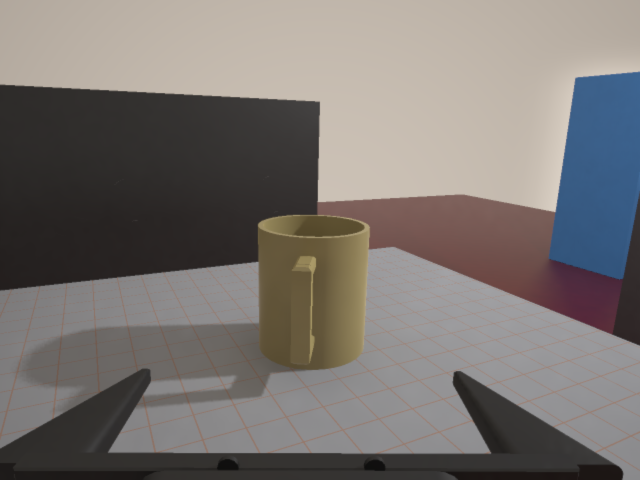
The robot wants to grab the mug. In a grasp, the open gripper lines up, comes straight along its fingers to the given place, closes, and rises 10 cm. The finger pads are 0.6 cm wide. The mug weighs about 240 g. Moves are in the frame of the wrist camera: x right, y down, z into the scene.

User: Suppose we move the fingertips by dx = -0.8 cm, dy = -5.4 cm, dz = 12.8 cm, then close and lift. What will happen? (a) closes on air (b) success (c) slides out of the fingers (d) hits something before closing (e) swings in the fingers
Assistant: a
